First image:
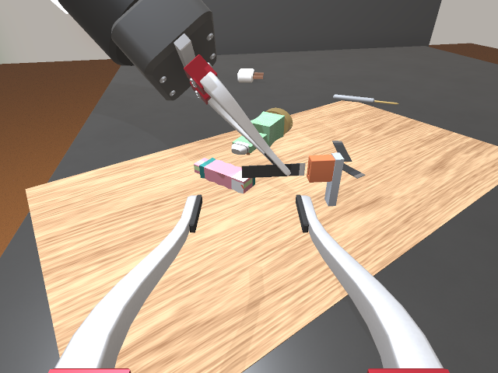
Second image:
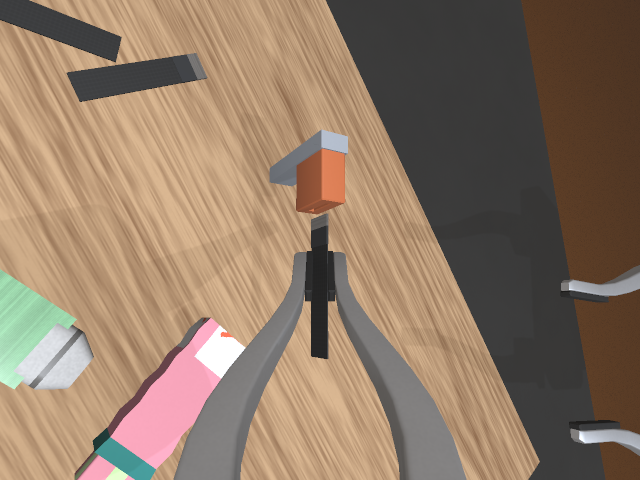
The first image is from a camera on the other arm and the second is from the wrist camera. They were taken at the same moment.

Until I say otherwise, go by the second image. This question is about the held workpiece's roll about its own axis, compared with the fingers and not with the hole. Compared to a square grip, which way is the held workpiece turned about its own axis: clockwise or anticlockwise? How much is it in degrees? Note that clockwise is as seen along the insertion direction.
clockwise, 31°
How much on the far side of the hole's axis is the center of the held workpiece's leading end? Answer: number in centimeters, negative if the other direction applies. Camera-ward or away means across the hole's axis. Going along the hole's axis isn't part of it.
0.00
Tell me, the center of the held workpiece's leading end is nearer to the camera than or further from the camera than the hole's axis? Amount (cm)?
0.00 cm
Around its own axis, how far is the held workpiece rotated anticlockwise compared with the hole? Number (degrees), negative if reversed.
0
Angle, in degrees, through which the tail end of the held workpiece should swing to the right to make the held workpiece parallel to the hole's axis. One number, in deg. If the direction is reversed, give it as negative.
0
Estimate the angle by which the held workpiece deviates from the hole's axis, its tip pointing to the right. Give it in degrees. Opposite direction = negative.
0
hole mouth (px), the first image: (309, 169)
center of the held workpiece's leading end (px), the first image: (304, 169)
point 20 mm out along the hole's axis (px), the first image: (281, 170)
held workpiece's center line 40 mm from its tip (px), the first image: (249, 171)
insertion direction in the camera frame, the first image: [1.00, -0.05, 0.06]
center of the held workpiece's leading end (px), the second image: (319, 216)
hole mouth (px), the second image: (319, 207)
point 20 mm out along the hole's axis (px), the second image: (319, 266)
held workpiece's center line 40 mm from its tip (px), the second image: (319, 339)
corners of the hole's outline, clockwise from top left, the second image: (310, 210), (326, 203), (329, 204), (313, 211)
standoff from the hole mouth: 0.31 cm
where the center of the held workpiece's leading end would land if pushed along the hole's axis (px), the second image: (319, 207)
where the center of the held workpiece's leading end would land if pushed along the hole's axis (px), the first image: (308, 169)
